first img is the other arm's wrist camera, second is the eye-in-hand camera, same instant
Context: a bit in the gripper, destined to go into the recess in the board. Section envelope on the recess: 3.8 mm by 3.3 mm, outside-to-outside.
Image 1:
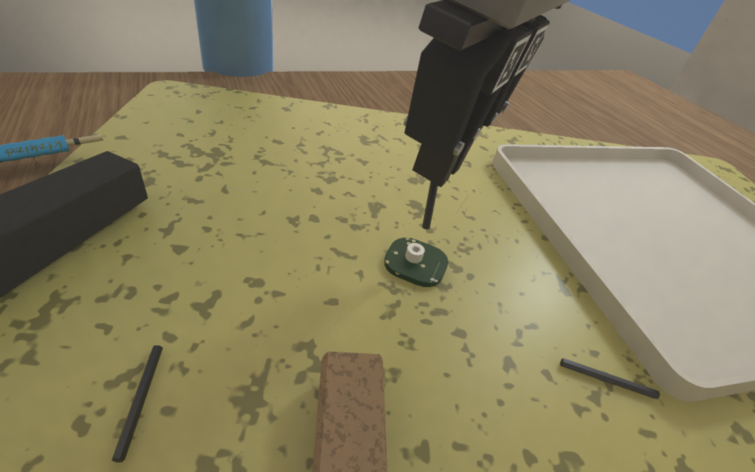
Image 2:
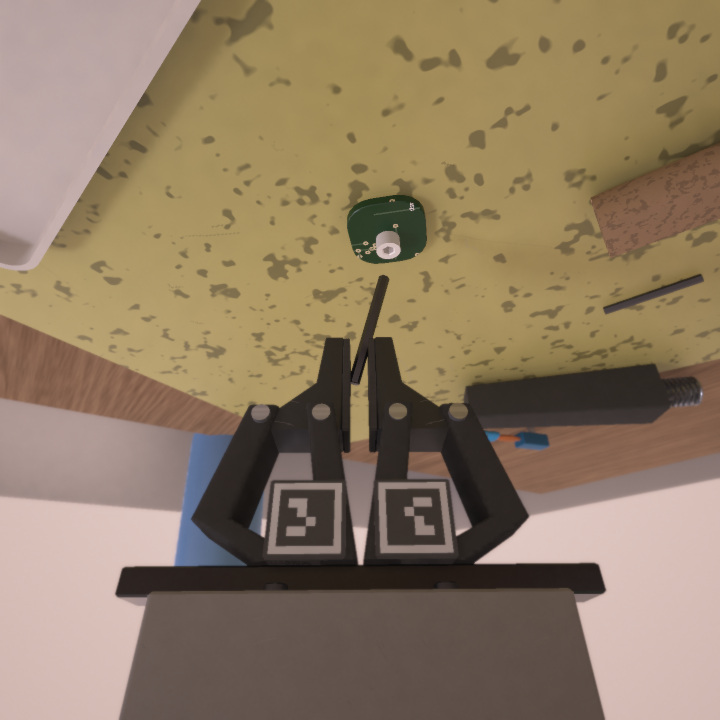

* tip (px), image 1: (425, 228)
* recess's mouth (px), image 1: (416, 248)
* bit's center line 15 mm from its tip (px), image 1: (432, 195)
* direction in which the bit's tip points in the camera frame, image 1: [-0.13, 0.92, 0.36]
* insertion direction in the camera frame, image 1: [-0.14, 0.74, 0.66]
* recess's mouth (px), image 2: (388, 251)
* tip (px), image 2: (384, 277)
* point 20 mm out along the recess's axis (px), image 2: (392, 301)
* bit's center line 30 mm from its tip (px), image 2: (358, 365)
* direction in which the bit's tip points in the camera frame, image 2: [0.27, -0.92, 0.29]
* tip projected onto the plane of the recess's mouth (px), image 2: (382, 248)
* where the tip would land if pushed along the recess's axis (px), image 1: (420, 247)
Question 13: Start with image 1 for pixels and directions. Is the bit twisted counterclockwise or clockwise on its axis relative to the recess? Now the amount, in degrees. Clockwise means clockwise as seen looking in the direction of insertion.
Unclear from this view: somewhere between 2 deg clockwise and 29 deg counterclockwise. I'd look again from closer, or from another side.
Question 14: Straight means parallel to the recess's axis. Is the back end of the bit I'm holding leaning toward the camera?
No.
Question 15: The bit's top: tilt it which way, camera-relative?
Toward the camera.
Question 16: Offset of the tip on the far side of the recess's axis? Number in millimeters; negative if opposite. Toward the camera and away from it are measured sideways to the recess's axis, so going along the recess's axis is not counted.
+1.6
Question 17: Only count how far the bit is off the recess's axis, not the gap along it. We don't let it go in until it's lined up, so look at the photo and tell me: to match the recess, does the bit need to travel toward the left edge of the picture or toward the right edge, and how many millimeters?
Toward the left edge, 1.6 mm
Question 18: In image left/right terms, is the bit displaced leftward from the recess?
No
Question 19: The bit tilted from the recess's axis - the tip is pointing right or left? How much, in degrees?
right, 5 deg
